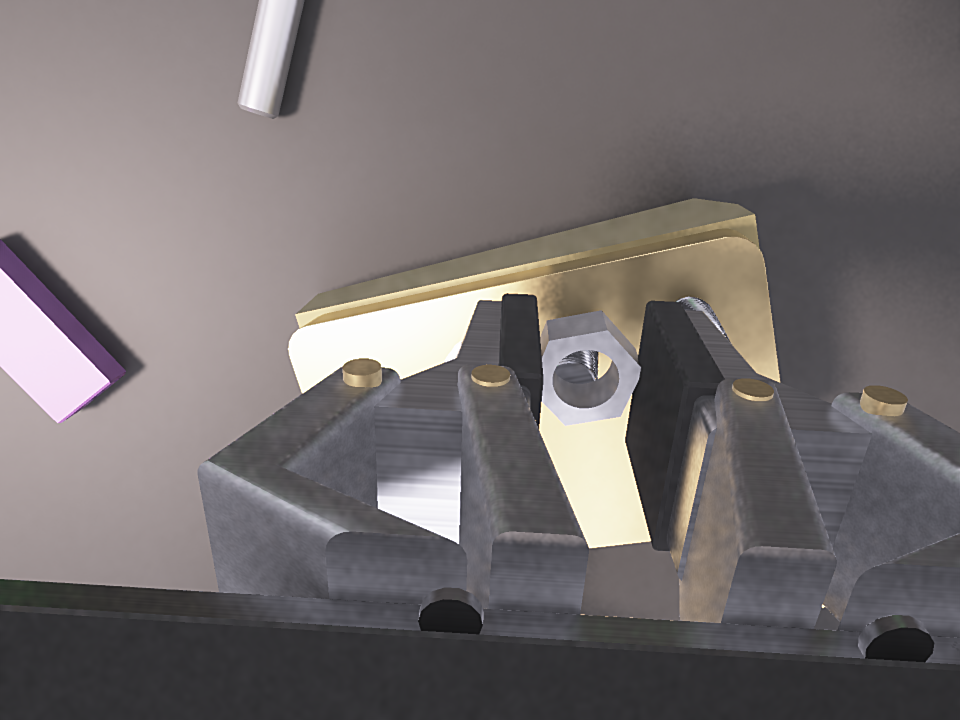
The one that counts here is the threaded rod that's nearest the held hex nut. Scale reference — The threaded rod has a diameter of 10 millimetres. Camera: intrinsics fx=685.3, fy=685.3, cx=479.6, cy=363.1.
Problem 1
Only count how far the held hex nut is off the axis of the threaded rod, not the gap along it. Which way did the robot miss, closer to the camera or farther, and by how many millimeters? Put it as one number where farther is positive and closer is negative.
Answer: -6.9 mm
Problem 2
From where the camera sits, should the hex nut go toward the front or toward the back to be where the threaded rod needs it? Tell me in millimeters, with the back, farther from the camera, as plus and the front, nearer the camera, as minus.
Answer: +6.9 mm
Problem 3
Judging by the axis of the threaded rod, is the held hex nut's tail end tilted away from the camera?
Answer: yes
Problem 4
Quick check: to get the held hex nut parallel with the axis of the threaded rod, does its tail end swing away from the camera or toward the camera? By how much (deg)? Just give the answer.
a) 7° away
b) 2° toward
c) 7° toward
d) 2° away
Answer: c
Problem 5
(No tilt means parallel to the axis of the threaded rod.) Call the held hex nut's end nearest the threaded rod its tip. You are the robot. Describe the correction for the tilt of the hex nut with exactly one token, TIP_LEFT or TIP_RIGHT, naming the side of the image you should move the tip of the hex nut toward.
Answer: TIP_RIGHT
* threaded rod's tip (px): (569, 386)
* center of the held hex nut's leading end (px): (581, 356)
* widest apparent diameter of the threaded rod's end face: 54 px
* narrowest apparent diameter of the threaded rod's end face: 49 px
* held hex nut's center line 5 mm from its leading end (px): (583, 369)
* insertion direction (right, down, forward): [0.17, -0.32, 0.93]
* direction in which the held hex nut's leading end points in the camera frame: [0.04, -0.45, 0.89]
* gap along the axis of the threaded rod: 2.8 mm
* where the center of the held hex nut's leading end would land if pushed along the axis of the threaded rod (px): (581, 351)
